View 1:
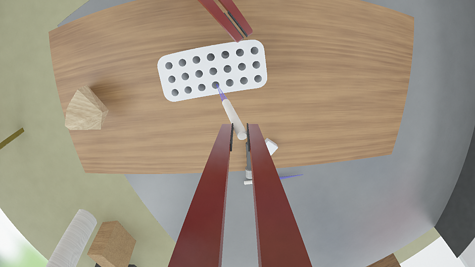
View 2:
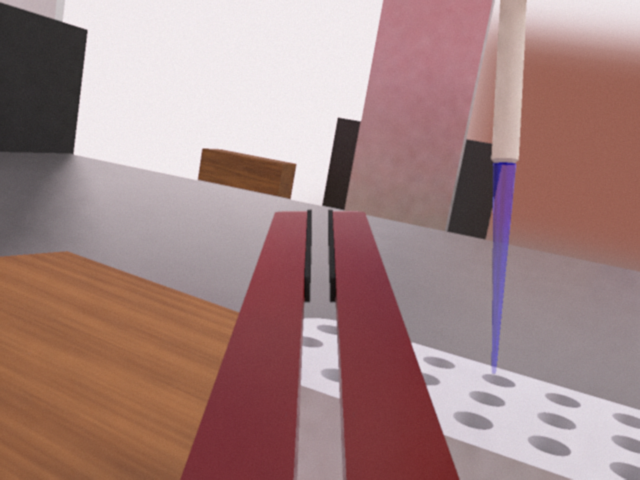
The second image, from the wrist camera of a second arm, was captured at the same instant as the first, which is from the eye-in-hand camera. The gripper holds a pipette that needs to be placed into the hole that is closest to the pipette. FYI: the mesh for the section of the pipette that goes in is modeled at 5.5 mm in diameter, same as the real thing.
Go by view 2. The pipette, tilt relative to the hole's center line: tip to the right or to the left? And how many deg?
9.5° right
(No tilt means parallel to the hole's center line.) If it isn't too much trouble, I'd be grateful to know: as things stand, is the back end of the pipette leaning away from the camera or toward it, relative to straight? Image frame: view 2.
Away
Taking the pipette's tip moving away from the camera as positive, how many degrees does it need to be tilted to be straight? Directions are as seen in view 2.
8.0°
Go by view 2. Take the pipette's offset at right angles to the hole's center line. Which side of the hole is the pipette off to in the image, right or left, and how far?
Left, 1.5 mm
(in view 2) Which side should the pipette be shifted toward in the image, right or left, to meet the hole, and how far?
Right, 1.5 mm
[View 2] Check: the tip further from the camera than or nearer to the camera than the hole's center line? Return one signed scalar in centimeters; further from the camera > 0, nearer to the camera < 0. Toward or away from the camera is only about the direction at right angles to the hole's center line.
-0.09
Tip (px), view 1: (216, 84)
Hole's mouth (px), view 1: (215, 85)
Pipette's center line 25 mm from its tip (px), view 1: (220, 91)
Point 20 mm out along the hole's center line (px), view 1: (214, 89)
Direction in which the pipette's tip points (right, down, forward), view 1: [-0.25, -0.50, 0.83]
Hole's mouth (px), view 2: (498, 380)
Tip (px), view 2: (493, 373)
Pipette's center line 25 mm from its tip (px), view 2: (499, 273)
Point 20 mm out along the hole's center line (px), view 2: (516, 304)
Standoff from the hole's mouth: 0.18 cm
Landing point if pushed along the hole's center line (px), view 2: (492, 380)
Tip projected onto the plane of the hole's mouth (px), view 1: (216, 83)
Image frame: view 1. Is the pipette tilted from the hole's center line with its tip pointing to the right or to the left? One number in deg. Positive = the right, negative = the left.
-11.1
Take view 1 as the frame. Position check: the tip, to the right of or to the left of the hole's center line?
Right
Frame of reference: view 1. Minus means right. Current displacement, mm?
-1.3 mm
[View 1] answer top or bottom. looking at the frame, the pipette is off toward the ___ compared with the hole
top
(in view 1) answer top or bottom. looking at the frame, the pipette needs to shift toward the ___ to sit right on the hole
bottom
